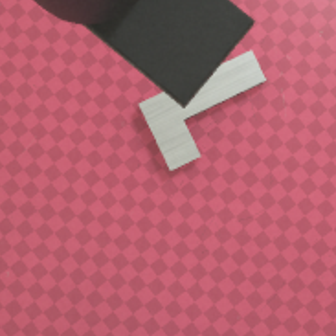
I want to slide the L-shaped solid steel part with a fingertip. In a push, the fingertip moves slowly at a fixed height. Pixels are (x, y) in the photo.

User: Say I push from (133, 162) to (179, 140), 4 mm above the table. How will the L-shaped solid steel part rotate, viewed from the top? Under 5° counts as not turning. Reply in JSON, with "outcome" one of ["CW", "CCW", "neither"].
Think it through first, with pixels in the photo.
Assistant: In the photo, it goes mostly right.
The center of mass is at (196, 105).
The push's line passes below the center of mass.
Pushing right, below the center of mass, turns it counterclockwise.
Answer: {"outcome": "CCW"}
